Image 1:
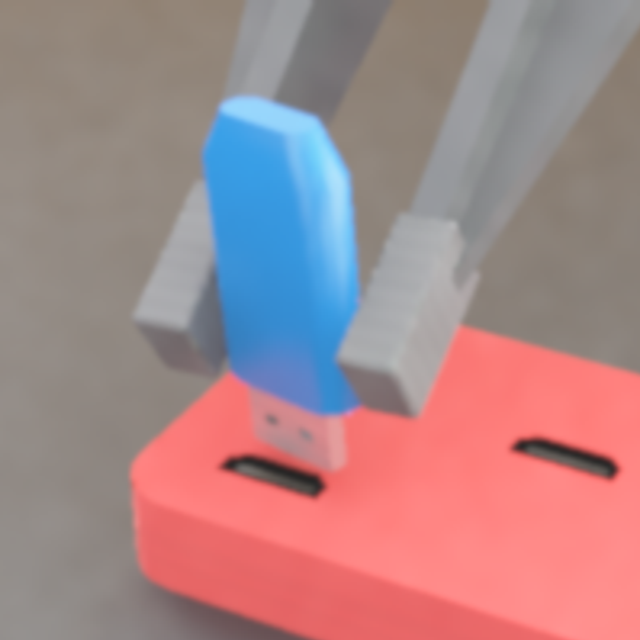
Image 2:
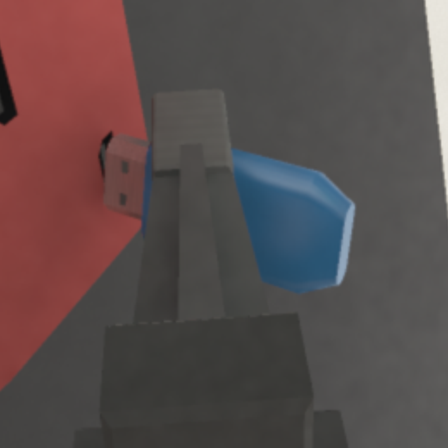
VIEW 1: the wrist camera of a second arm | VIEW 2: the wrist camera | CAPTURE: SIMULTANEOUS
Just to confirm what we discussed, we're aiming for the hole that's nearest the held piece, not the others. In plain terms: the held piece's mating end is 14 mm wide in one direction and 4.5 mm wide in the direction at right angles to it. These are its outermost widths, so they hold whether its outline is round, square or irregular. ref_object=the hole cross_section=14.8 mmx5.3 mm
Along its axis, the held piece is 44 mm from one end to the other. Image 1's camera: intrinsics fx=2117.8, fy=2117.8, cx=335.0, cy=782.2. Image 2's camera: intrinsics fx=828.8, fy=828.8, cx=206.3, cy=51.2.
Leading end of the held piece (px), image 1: (304, 449)
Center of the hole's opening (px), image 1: (275, 473)
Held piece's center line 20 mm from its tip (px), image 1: (289, 306)
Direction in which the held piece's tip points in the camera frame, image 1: [0.08, 0.76, 0.65]
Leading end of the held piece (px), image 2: (110, 172)
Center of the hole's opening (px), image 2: (111, 171)
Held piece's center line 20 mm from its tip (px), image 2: (209, 203)
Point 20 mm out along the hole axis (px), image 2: (205, 192)
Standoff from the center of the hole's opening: 2.6 mm
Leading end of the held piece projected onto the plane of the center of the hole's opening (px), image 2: (98, 170)
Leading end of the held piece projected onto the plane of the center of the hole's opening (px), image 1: (305, 466)
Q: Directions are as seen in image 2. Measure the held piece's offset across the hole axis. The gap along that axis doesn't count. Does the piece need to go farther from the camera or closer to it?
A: Farther from the camera, by 4.1 mm.
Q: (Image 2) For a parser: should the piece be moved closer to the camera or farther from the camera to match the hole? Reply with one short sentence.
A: It should be moved farther from the camera.
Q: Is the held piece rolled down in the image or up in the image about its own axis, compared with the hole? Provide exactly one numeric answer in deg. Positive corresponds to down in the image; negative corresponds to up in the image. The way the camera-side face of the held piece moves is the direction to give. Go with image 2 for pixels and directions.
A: -15
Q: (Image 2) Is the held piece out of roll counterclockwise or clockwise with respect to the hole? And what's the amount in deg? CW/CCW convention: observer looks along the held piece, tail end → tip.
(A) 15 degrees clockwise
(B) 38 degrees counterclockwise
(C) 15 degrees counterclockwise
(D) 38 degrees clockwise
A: A
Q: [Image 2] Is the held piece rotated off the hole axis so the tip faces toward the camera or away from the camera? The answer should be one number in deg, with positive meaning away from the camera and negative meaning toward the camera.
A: -4
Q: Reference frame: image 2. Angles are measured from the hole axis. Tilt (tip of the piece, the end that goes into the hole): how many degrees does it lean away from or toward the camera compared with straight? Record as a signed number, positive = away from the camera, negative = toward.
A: -4°
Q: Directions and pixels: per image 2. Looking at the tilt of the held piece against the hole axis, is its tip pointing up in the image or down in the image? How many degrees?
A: Up, 4 degrees
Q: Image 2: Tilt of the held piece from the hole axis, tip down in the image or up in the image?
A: Up
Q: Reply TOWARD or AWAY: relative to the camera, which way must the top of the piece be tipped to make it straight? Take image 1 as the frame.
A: TOWARD
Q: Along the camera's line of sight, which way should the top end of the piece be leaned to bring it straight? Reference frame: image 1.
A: Toward the camera
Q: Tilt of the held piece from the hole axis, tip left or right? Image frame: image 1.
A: Right
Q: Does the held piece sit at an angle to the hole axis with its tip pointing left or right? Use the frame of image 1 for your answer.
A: Right
